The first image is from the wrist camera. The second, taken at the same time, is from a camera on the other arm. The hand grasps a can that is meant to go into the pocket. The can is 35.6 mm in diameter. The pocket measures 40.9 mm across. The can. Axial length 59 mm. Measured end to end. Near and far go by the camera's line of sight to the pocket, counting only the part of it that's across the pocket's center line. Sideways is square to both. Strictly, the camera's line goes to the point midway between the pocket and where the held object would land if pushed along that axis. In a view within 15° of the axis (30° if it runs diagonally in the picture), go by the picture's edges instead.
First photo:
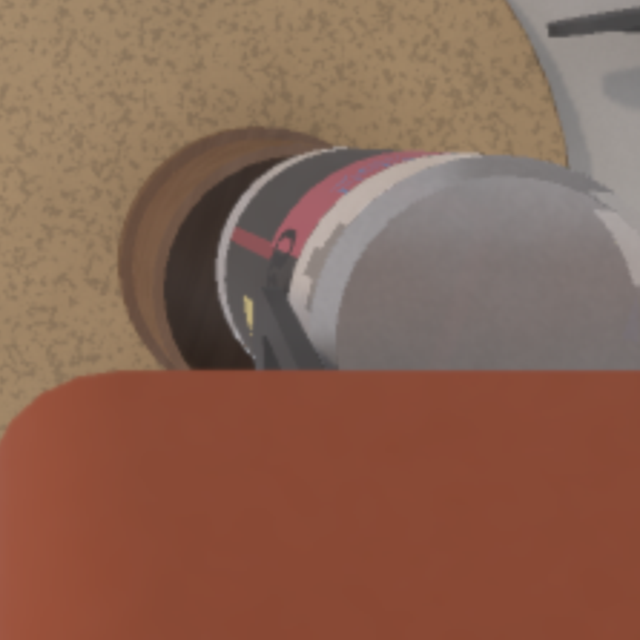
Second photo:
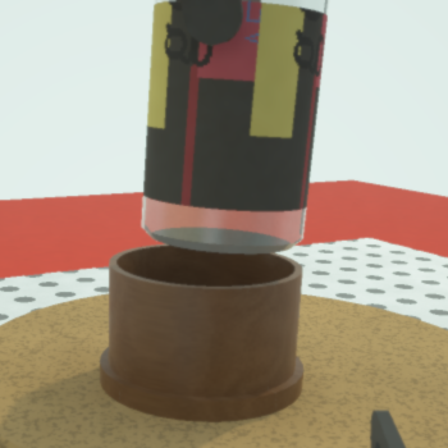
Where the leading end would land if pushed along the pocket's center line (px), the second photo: [219, 268]
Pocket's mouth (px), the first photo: [300, 290]

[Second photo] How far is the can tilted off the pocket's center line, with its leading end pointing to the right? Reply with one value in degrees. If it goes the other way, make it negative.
-2.0

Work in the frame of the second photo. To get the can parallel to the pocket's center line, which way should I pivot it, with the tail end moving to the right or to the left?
Left
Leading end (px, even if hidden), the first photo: [339, 270]
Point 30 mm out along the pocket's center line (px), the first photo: [365, 328]
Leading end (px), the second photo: [221, 239]

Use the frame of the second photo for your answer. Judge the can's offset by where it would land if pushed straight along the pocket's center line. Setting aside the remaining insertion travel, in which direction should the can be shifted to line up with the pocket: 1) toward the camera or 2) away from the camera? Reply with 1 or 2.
2

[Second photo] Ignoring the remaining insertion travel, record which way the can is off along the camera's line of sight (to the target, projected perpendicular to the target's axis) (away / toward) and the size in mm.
Toward, 4.5 mm
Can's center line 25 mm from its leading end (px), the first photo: [393, 293]
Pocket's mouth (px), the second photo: [205, 263]
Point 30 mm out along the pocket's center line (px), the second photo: [211, 129]

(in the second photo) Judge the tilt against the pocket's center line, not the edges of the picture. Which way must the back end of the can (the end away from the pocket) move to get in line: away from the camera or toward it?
Toward it
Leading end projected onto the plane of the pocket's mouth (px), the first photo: [325, 263]
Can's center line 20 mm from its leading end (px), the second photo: [228, 147]
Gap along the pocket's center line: 0.0066 m

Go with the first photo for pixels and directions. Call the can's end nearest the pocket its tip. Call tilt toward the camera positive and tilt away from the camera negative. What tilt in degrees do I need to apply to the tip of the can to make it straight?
+2.6°

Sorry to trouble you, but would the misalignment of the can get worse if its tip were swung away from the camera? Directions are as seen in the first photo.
Yes

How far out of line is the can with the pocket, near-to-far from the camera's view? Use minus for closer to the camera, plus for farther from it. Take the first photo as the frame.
+1.4 mm

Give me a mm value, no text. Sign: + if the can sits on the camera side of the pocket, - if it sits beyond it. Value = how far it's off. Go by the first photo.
-1.4
